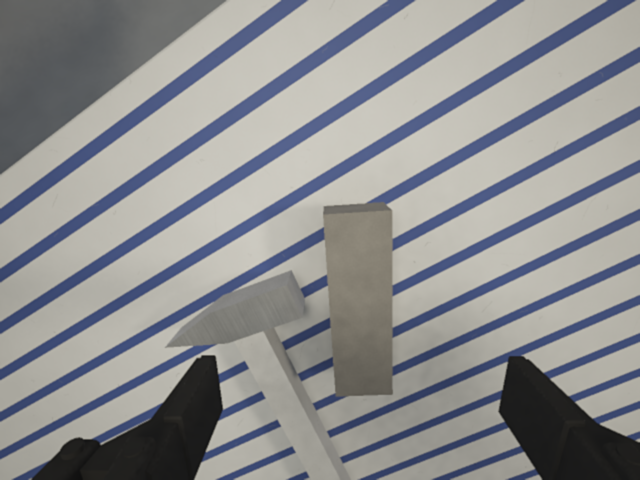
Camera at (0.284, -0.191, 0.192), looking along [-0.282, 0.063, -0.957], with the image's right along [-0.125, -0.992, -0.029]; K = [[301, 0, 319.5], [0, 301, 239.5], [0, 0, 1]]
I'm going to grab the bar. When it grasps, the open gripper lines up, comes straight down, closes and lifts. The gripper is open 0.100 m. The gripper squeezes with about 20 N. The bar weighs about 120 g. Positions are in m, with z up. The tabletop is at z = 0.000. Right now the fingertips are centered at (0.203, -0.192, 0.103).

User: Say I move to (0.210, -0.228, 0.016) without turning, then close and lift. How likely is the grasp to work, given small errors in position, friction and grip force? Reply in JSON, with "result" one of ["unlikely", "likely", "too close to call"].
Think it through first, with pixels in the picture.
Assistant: Open fingertips: (321, 265) and (484, 264)
Their height above the table: 0.016 m
Way in: clear.
The fingers overlap it by 0.011 m from their tips.
Width at the pads: 0.042 m
Once gripped, the pads press on it about 5° from head-on.
Weight: about 120 g
Center of mass: (358, 302), 0.027 m horizontally from the middle of where it's gripped
The pads can hold that.
Answer: {"result": "likely"}

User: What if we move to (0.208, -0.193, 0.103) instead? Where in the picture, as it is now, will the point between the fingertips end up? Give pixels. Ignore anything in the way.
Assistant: (359, 372)

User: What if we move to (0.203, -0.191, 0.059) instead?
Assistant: (347, 317)

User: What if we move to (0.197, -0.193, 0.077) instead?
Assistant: (356, 350)

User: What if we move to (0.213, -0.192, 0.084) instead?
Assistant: (352, 328)
